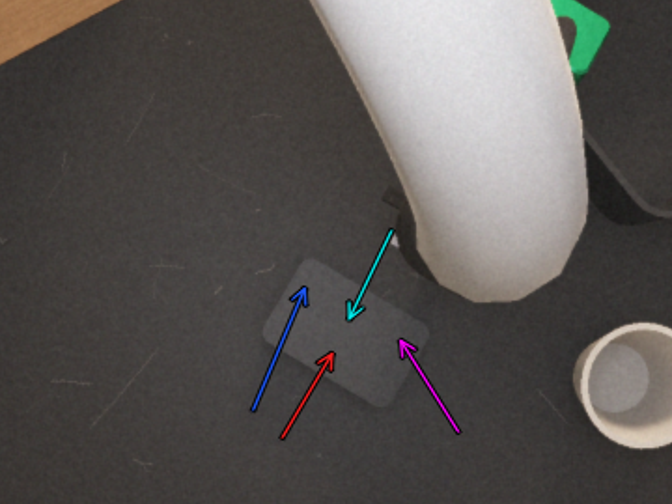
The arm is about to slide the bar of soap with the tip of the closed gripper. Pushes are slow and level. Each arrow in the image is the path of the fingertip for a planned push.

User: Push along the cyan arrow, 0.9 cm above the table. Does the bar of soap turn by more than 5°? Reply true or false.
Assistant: false
